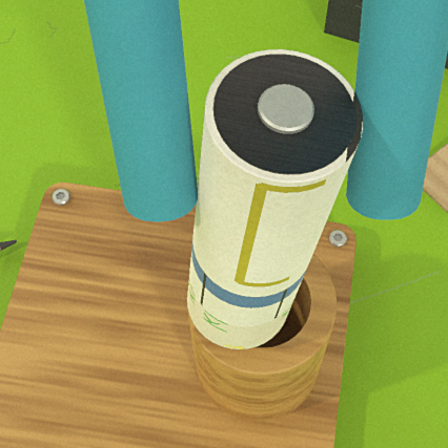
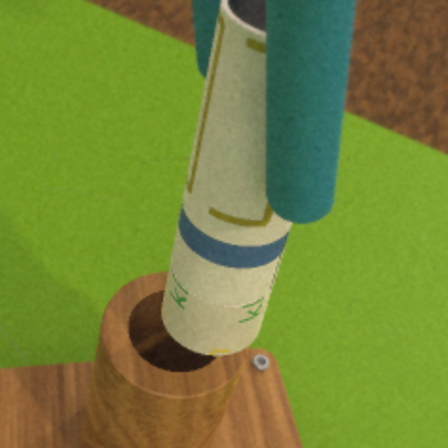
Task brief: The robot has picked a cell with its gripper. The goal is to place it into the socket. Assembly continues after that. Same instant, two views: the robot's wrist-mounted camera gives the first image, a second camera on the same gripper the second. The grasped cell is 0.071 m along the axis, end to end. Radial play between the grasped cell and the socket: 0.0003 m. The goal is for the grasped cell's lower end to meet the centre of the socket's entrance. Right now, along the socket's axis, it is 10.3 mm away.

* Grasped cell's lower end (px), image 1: [238, 300]
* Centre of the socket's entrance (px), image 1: [262, 300]
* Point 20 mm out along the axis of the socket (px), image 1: [265, 264]
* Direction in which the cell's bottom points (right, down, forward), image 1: [-0.13, 0.47, 0.87]
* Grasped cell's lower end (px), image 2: [211, 315]
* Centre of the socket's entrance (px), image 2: [177, 328]
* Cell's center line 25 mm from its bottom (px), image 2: [233, 225]
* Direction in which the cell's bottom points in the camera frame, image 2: [-0.21, 0.83, 0.52]
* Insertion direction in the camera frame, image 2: [-0.24, 0.77, 0.58]
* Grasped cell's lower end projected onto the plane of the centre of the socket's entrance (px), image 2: [201, 345]
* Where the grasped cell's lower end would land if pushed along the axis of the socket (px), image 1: [238, 317]

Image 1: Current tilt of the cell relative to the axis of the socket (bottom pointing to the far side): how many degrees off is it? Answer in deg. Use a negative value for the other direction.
0

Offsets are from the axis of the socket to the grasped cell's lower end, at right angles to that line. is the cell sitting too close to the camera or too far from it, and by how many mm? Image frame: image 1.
too close to the camera, 4.1 mm

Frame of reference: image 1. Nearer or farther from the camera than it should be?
nearer

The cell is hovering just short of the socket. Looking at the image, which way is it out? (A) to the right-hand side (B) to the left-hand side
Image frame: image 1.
B

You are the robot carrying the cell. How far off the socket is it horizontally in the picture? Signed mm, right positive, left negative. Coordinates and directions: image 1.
-5.1 mm
